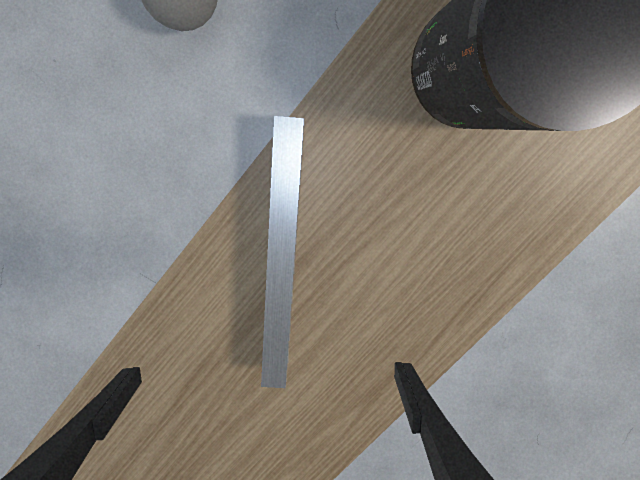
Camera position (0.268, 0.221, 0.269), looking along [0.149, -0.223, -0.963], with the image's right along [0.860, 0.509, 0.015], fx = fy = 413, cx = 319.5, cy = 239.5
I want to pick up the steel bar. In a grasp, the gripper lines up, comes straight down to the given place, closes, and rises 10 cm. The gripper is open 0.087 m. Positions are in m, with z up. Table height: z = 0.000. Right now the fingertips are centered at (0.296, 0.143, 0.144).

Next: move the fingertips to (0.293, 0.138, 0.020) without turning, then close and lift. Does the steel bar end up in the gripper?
Yes

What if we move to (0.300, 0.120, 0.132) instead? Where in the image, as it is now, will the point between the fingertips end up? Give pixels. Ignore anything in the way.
(251, 403)

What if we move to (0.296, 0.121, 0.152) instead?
(235, 434)
